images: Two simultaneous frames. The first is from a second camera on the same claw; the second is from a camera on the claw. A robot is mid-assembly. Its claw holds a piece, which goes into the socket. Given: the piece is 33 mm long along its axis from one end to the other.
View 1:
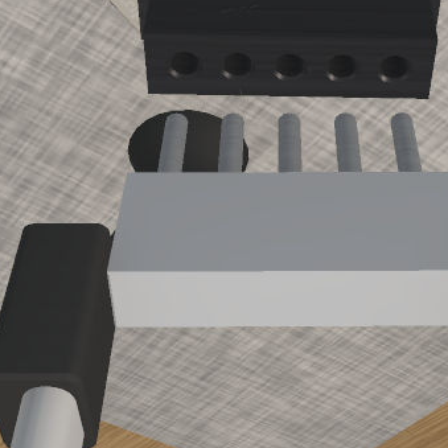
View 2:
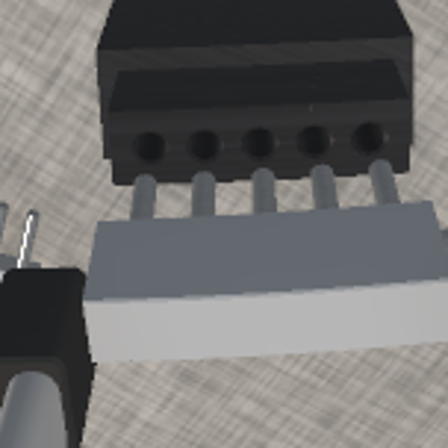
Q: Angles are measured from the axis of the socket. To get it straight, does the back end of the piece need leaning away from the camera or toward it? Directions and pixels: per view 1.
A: Away from the camera
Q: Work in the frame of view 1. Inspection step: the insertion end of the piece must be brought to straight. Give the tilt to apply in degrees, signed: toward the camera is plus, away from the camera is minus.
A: 6°
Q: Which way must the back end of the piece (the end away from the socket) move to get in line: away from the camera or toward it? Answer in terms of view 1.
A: Away from the camera
